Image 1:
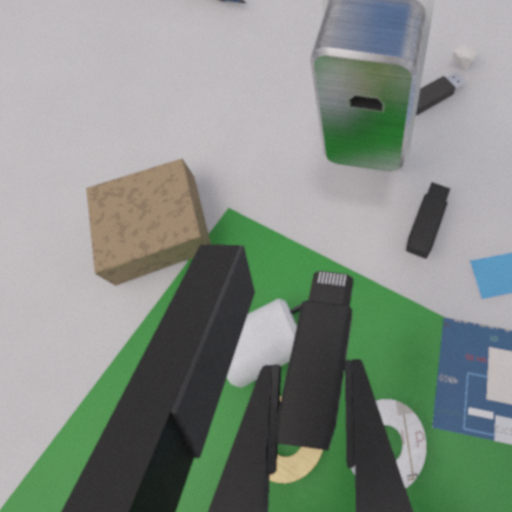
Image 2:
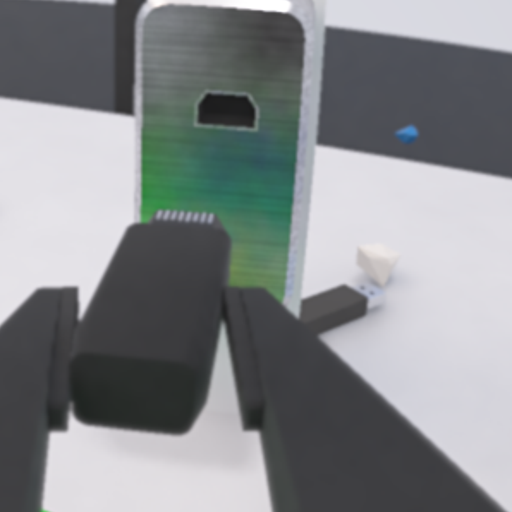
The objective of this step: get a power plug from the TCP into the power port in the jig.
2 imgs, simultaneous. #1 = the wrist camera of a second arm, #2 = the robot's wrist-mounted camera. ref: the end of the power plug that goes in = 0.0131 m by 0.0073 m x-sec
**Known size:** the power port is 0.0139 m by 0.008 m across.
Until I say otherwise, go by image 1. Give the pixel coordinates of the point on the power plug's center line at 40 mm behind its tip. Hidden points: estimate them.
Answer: x=308, y=416
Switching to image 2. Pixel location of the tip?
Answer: x=185, y=232
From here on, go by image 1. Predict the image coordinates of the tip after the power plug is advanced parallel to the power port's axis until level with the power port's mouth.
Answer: x=369, y=101
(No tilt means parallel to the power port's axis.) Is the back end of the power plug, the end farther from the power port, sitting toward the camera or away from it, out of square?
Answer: Toward the camera
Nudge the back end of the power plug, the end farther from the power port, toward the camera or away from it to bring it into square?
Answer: Away from it
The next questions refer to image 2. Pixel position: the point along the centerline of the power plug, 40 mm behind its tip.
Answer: x=143, y=361
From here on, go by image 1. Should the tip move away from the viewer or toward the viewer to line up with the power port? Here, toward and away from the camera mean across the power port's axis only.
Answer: Away
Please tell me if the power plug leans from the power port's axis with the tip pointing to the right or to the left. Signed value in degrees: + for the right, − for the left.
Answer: -1
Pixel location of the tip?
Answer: x=333, y=275
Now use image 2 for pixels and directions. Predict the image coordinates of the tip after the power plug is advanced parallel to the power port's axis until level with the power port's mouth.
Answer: x=232, y=104
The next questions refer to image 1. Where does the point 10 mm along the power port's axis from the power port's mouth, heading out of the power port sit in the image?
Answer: x=362, y=122
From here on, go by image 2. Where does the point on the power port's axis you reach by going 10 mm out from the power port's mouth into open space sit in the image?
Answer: x=221, y=122
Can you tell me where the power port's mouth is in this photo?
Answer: x=226, y=110
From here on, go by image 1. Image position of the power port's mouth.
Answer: x=366, y=103
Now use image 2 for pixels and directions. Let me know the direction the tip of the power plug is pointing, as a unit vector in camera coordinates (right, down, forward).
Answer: [0.18, -0.36, 0.91]
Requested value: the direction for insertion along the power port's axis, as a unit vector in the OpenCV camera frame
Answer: [0.21, -0.40, 0.89]
